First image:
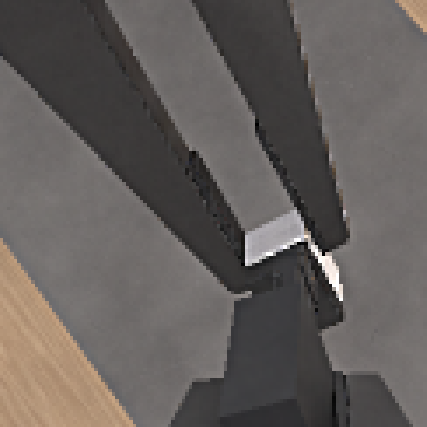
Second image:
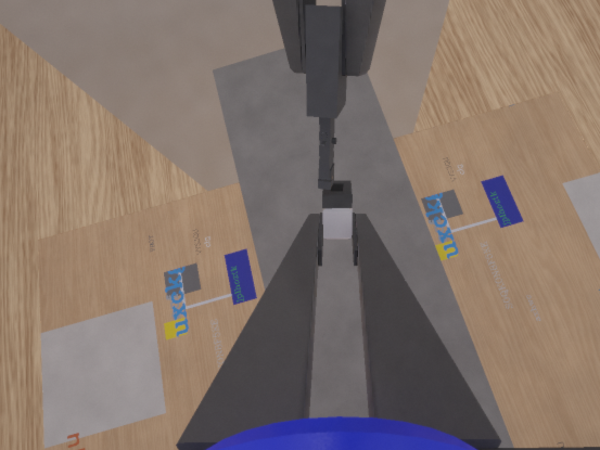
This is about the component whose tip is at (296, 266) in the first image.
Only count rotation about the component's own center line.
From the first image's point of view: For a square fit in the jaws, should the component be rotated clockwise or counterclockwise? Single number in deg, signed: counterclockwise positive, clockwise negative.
-17
